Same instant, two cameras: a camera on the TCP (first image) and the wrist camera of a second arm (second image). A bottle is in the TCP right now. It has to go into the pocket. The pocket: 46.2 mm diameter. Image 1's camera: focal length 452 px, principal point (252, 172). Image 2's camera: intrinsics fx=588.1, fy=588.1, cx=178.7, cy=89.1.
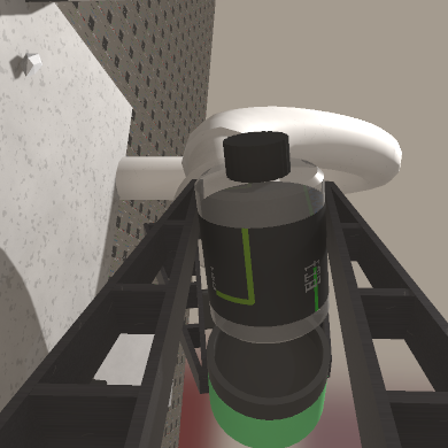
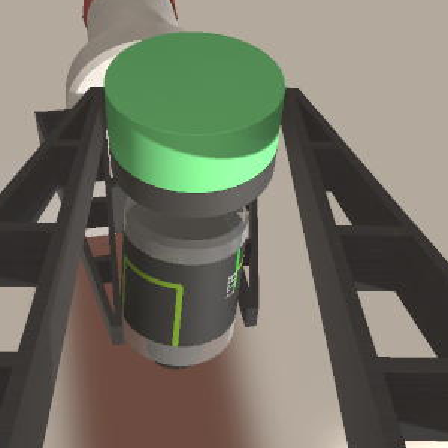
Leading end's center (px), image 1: (270, 308)
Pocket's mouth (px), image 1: (268, 347)
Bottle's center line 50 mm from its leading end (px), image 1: (259, 182)
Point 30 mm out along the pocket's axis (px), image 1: (270, 295)
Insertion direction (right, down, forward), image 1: [-0.01, 0.87, 0.50]
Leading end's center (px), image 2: (186, 205)
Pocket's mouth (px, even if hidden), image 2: (192, 155)
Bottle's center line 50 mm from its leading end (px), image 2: (177, 316)
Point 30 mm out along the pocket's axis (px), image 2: (190, 220)
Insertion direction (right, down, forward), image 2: [0.01, -0.81, -0.58]
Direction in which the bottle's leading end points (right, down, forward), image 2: [0.07, -0.93, -0.37]
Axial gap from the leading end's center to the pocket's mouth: 30 mm
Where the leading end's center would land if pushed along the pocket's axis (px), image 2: (188, 142)
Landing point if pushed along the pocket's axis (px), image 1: (268, 360)

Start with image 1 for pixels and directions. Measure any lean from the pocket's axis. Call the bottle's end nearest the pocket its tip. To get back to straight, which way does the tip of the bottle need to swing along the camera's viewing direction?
Away from the camera

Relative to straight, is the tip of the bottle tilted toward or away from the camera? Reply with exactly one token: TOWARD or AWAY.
TOWARD

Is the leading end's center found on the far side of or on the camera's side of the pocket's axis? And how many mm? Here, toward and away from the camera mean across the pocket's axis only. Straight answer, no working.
Camera's side, 7 mm

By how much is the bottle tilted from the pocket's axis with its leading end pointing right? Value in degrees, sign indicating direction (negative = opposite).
6

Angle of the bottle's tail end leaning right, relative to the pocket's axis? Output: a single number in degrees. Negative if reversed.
-6

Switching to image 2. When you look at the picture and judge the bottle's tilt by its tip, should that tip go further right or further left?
The tip should go further left.

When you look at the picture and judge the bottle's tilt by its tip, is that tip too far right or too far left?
The tip is too far right.

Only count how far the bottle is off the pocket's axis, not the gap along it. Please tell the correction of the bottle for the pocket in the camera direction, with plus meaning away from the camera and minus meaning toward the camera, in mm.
-7 mm

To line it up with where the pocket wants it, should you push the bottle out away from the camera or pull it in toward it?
Pull in
